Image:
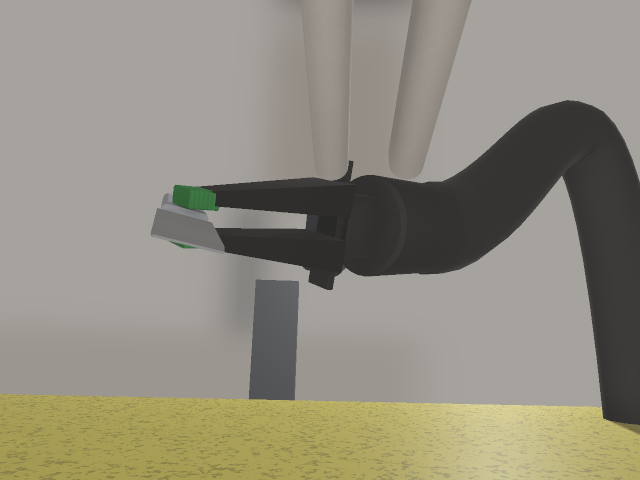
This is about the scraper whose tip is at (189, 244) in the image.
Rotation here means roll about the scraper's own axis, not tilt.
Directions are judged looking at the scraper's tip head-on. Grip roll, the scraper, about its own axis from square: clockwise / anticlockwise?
Clockwise
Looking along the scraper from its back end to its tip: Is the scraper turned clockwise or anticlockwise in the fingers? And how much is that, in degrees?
Anticlockwise, 8.9°
